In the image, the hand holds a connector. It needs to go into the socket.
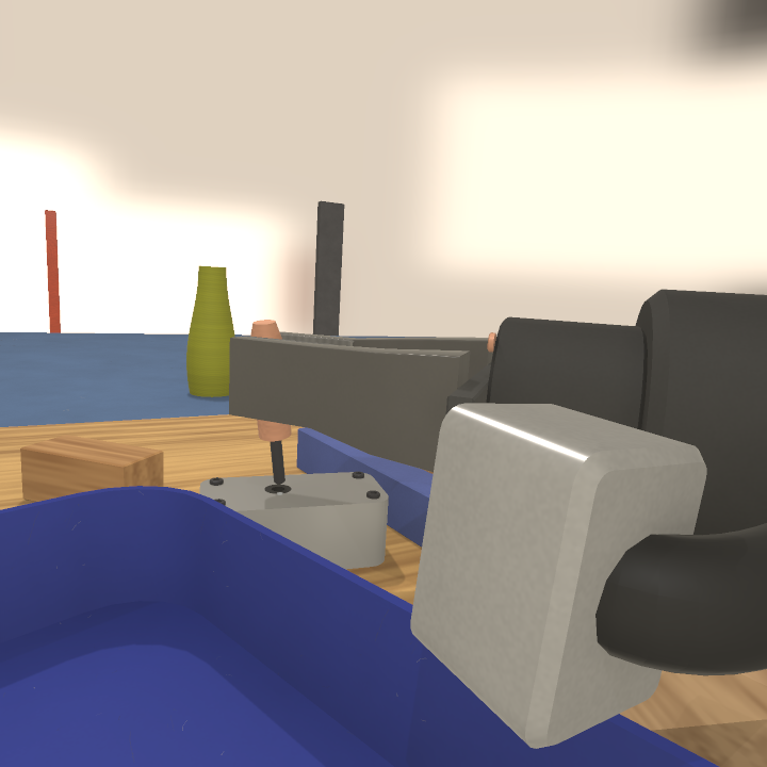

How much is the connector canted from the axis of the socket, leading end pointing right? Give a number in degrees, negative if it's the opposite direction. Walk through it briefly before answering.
Leading end at (279, 482)
50 mm back along its center line: (266, 343)
If it were straight, that would be at (283, 339)
The difference has a component of 17.2 px left
At about 3.11 px/mm, that's 17.2 / 3.11 = 5.5 mm
Its back end leans asin(5.5 / 50) = 6° that way, so its leading end points right
Answer: 6

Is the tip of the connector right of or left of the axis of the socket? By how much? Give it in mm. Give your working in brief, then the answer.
Leading end at (279, 482), socket at (278, 489)
Gap along the axis ≈ 1.8 mm
Pushed straight in, it lands at (279, 487)
Its miss has a component of 1.5 px right
Scale that way ≈ 2.92 px/mm
Offset = 1.5 / 2.92 = 0.5 mm
Answer: 0.5 mm right

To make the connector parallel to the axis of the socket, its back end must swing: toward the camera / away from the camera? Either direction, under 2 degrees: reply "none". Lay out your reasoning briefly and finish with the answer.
If it were straight, the connector would be seen about 70° from end-on
It's seen about 63° from end-on
Its back end leans 70 - 63 = 7° toward the camera, so its leading end points away from the camera
Answer: Away

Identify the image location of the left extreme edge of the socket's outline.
(271, 489)

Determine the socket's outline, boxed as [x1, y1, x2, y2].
[271, 486, 284, 491]

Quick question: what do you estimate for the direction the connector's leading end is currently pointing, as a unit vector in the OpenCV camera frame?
[0.03, 0.95, 0.32]

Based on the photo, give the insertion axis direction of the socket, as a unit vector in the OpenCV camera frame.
[-0.06, 0.98, 0.17]
